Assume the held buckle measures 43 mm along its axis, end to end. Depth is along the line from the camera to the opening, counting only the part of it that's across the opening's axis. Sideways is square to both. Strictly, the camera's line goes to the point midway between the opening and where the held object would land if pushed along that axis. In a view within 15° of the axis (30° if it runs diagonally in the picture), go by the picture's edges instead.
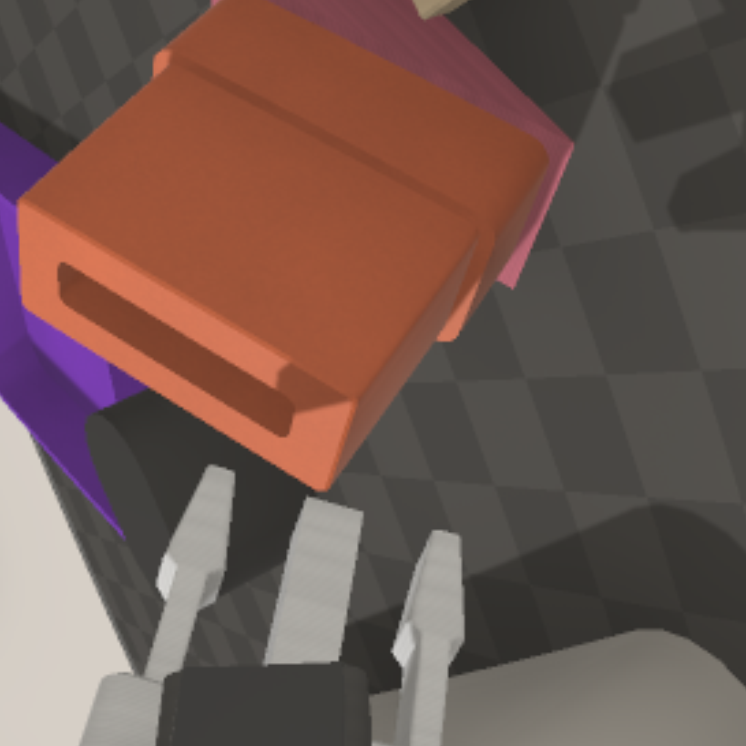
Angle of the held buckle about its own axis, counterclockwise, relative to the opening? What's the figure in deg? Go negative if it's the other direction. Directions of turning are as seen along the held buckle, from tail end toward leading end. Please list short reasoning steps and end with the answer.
Across its leading end, its midline runs from (202, 484) to (451, 555)
Matched to the opening, that would run from (201, 485) to (452, 554)
So it's rolled about 1° clockwise
Answer: -1
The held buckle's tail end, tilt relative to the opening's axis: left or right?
right
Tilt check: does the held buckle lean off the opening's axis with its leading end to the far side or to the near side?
far side
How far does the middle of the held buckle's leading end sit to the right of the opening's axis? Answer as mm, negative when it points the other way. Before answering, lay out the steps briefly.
Leading end at (327, 521), opening at (171, 349)
Gap along the axis ≈ 7.0 mm
Pushed straight in, it lands at (360, 475)
Its miss has a component of 227.4 px right
Scale that way ≈ 9.07 px/mm
Offset = 227.4 / 9.07 = 25.1 mm
Answer: +25.1
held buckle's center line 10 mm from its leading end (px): (314, 591)
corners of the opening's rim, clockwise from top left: (57, 257), (297, 402), (287, 442), (58, 300)
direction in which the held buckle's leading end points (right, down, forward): [0.18, -0.57, 0.80]
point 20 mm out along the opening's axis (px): (61, 472)
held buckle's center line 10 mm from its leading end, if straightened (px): (277, 590)
